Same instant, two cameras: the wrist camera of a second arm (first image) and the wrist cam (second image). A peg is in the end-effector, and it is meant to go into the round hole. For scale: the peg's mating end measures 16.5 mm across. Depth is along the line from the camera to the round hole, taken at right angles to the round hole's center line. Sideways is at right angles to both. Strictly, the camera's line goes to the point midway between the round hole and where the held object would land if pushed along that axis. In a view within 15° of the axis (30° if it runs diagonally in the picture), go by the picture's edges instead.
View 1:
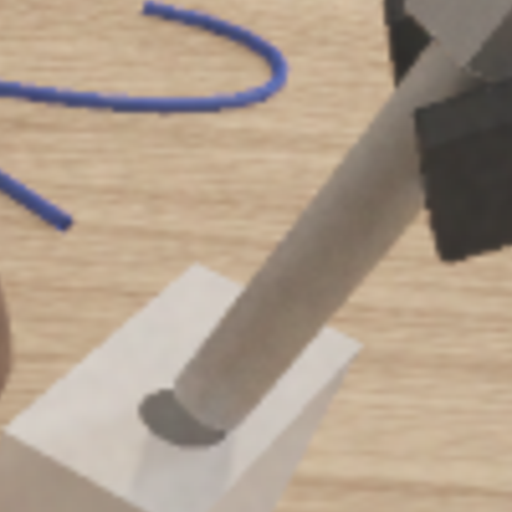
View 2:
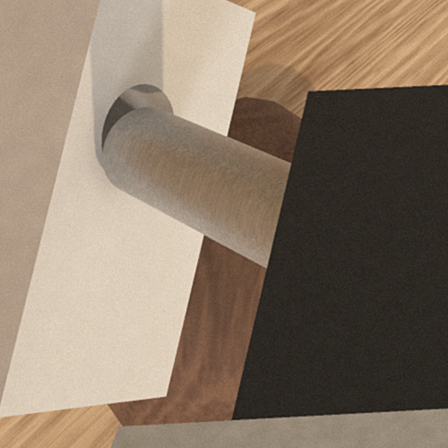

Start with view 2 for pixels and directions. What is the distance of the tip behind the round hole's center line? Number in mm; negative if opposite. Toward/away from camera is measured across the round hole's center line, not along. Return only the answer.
-3
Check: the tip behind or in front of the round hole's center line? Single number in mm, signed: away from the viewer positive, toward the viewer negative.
-3
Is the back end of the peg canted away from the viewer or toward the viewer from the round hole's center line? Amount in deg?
toward, 12 degrees
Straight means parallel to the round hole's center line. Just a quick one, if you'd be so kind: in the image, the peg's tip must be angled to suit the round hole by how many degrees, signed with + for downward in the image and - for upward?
+7°
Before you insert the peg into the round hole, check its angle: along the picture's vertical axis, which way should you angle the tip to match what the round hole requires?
Down
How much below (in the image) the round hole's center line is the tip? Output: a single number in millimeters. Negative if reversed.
3
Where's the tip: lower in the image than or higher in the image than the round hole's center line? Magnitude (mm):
lower, 3 mm
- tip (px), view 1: (208, 401)
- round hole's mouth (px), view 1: (183, 418)
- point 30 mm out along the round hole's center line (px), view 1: (235, 296)
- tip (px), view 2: (143, 150)
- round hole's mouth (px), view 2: (139, 132)
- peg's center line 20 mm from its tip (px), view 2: (206, 180)
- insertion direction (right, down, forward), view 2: [-0.88, -0.15, 0.46]
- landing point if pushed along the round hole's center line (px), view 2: (126, 146)
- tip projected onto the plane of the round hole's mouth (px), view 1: (201, 417)
